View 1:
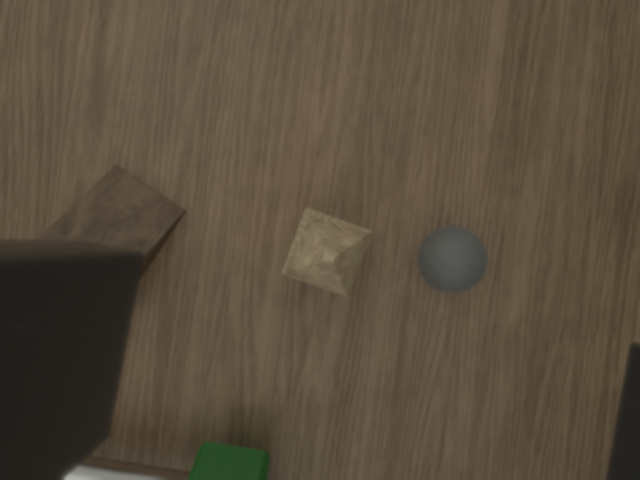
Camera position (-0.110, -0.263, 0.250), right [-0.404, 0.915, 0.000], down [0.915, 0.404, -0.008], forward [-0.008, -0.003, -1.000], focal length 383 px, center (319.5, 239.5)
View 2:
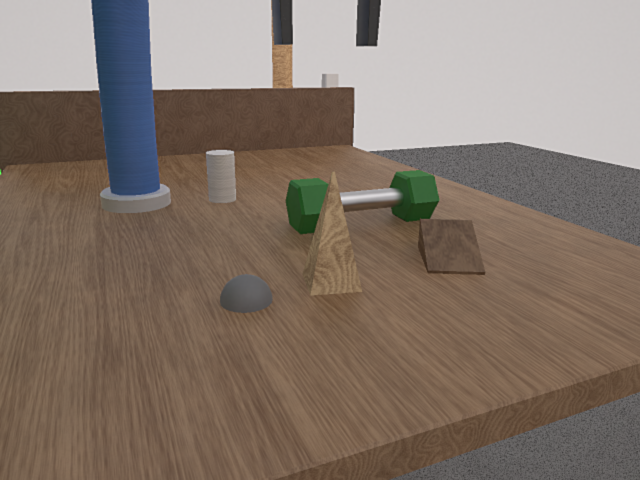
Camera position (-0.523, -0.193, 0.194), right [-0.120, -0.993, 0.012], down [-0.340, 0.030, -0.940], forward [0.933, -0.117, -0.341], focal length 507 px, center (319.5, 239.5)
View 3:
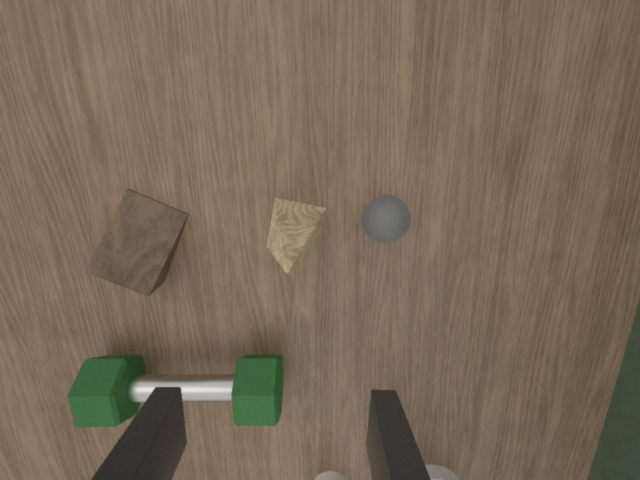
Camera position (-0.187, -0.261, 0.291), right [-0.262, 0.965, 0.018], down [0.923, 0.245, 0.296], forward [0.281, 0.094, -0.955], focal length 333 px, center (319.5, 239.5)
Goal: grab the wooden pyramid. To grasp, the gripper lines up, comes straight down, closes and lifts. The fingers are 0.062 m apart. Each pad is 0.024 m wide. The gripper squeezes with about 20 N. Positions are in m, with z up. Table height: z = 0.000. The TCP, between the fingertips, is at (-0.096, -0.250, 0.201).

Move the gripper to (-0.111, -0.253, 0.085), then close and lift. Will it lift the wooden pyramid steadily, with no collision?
Yes
